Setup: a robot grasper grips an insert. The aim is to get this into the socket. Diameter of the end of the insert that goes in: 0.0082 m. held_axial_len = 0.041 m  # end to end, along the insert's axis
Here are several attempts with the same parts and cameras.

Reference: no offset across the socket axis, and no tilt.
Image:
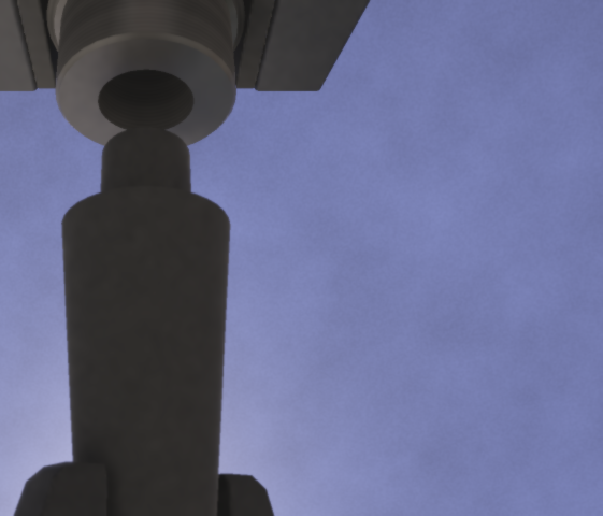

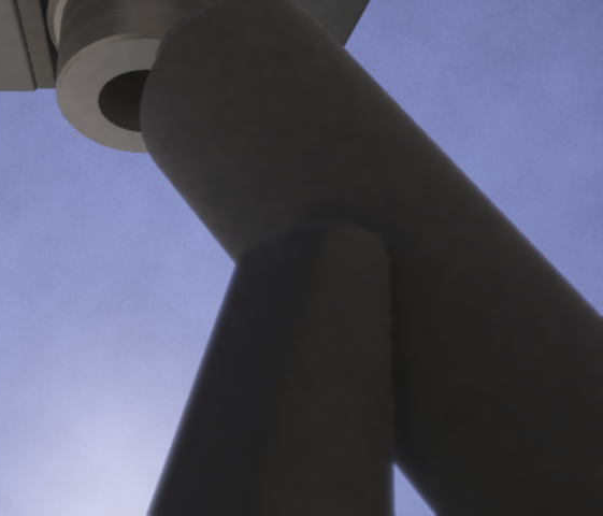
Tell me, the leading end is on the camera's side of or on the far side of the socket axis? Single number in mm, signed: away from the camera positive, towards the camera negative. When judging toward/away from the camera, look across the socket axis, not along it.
-9
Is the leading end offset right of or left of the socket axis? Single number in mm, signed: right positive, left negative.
5
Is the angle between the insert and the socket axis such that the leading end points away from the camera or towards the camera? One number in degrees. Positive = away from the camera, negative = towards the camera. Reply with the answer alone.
24
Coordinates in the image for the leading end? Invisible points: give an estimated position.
(201, 59)
